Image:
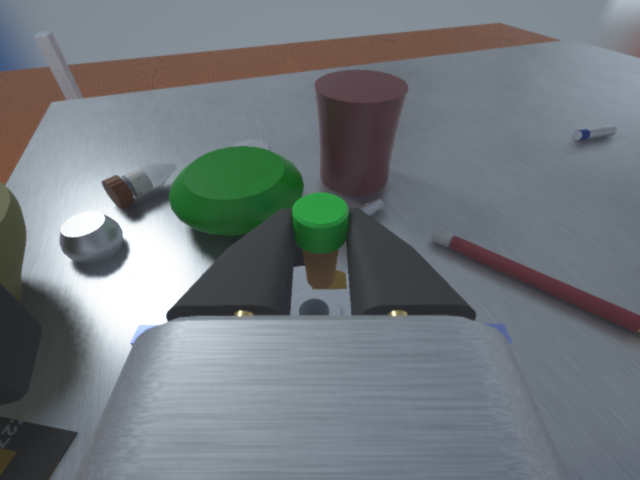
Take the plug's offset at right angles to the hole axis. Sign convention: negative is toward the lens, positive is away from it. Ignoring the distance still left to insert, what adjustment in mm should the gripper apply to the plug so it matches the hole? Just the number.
-2

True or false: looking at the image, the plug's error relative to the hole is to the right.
True

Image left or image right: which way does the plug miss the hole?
Image right

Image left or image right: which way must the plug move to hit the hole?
Image left
